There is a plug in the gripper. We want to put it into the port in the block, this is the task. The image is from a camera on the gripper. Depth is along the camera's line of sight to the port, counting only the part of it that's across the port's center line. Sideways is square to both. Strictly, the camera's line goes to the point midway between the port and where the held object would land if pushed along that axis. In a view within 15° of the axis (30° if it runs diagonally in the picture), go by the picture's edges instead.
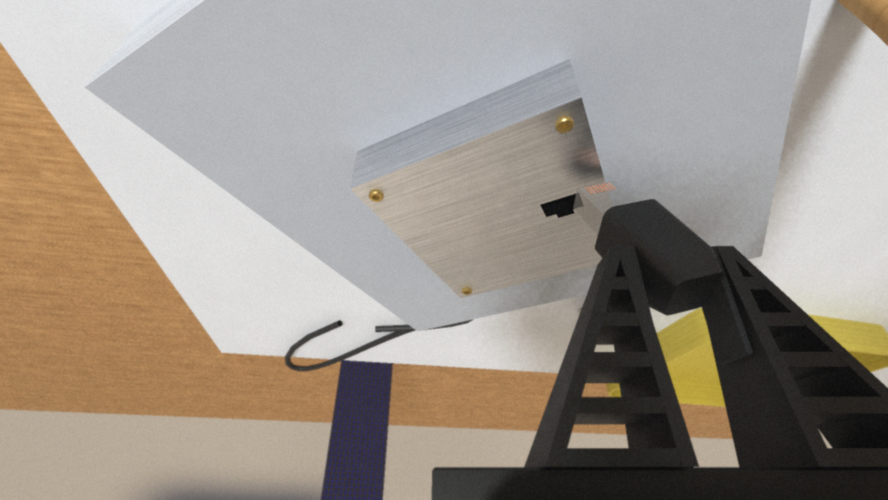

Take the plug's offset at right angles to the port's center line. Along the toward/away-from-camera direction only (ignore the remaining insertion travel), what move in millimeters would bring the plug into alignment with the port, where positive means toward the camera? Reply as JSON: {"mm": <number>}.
{"mm": -7.4}
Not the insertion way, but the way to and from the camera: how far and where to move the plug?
7.4 mm farther from the camera
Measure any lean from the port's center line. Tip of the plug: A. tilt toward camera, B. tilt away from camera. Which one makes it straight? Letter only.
A
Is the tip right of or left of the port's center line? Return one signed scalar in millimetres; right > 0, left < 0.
9.3
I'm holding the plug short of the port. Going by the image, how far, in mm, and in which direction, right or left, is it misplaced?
9.3 mm, right
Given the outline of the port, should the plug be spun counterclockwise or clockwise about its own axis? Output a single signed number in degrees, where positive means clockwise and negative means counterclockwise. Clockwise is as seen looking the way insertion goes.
-27
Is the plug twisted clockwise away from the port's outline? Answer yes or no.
Yes
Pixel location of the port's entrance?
(561, 205)
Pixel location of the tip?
(593, 194)
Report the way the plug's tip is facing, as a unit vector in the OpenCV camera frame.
[-0.26, -0.63, 0.74]
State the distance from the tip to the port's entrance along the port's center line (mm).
5.0 mm
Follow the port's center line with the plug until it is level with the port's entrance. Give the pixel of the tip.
(590, 181)
